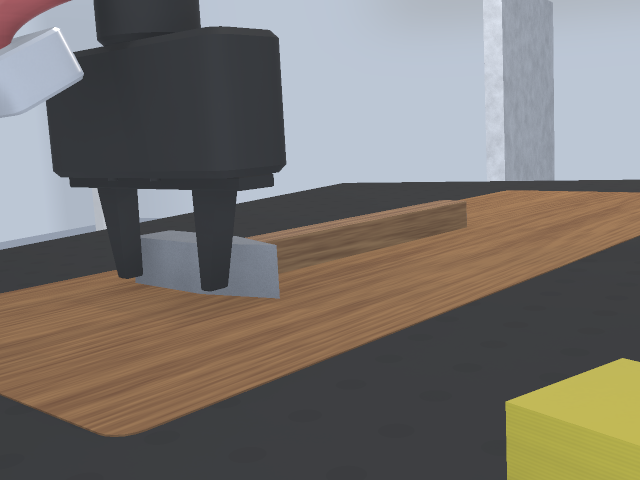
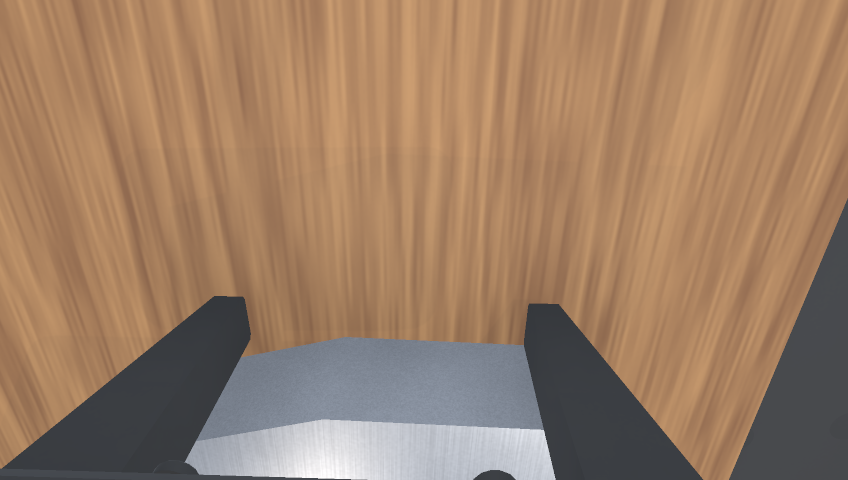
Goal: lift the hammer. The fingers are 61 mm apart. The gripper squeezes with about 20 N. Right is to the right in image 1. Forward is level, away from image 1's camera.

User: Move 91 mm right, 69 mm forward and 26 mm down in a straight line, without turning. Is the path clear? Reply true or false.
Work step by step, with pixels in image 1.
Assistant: Path of the gripper's tip: (170, 282) to (348, 294)
Height above the table: 7 mm to -20 mm
After 6 mm, a finger hits the hammer at (150, 238).
Answer: false
